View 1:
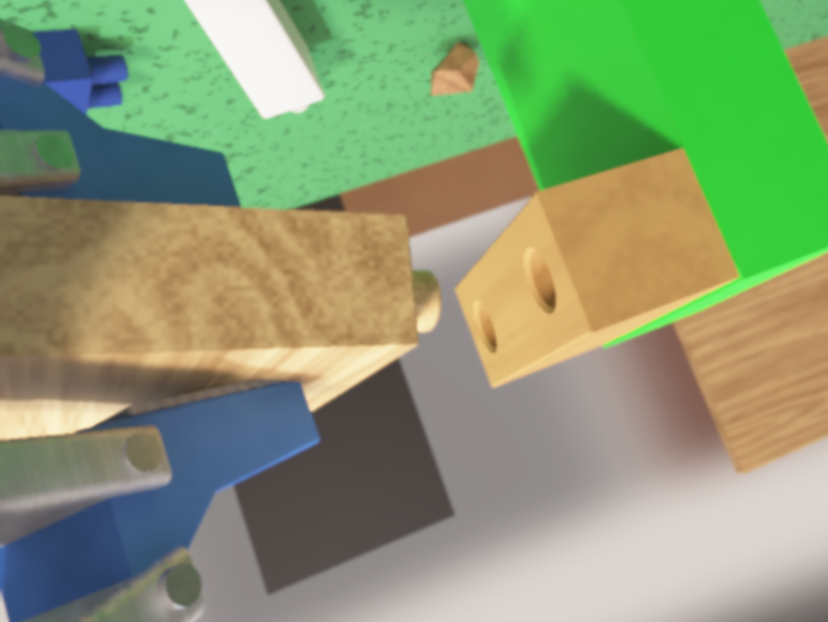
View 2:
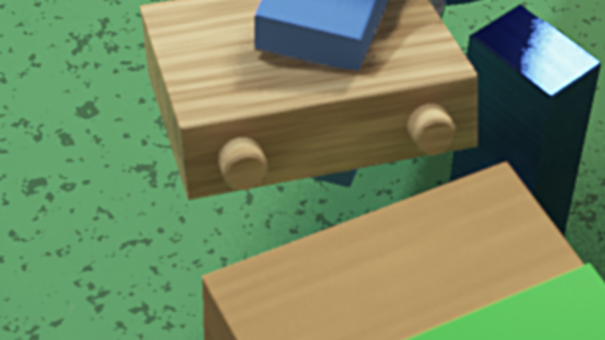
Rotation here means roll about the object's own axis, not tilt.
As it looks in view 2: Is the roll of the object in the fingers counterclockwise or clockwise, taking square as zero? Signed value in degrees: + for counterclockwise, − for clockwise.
1
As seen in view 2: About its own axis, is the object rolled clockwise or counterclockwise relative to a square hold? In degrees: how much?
1° counterclockwise
